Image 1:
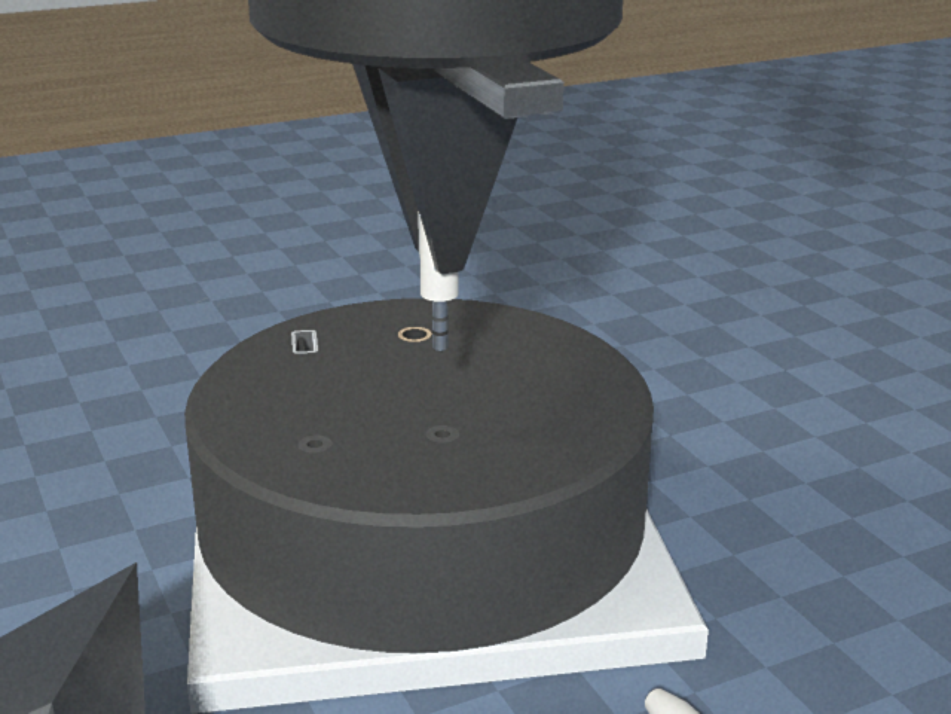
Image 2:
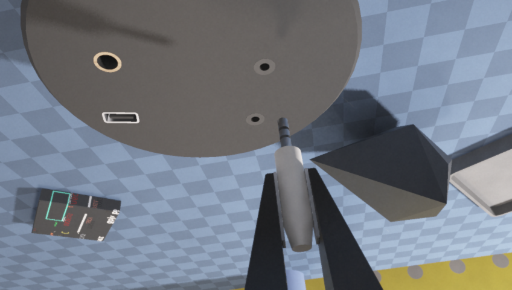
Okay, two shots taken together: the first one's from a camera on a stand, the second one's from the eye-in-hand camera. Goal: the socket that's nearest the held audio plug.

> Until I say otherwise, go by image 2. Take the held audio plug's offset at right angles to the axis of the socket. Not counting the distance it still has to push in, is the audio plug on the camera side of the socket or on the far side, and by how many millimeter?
On the far side, 1.8 mm.

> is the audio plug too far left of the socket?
no

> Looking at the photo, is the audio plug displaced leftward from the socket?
No
